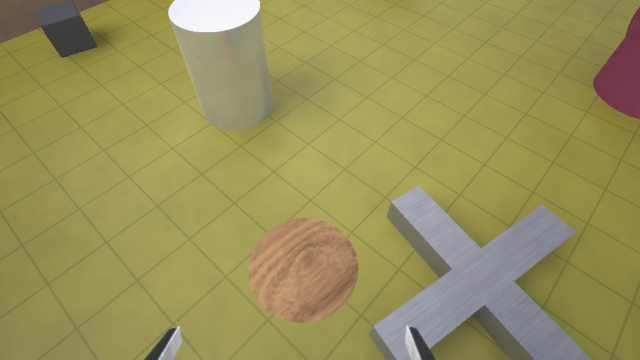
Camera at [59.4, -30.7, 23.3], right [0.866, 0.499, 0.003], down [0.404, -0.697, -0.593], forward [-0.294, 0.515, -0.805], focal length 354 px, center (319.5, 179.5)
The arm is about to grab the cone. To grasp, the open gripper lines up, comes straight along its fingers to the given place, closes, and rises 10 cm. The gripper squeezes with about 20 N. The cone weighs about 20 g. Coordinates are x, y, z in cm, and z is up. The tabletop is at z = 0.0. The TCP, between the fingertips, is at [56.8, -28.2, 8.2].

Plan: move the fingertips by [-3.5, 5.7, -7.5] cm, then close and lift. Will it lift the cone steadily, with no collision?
No

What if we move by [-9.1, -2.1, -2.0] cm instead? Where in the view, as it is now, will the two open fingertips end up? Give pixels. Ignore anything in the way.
[24, 285] and [208, 284]

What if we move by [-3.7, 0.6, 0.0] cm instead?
[126, 278] and [331, 277]

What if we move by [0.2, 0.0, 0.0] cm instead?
[184, 337] and [410, 336]

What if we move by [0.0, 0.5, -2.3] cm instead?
[204, 336] and [399, 335]

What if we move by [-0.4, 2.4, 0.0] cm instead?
[213, 279] and [418, 279]

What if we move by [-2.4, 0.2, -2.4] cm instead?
[161, 315] and [349, 315]

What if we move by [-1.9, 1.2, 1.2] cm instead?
[158, 276] and [379, 275]

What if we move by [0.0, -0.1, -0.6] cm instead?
[183, 340] and [401, 339]
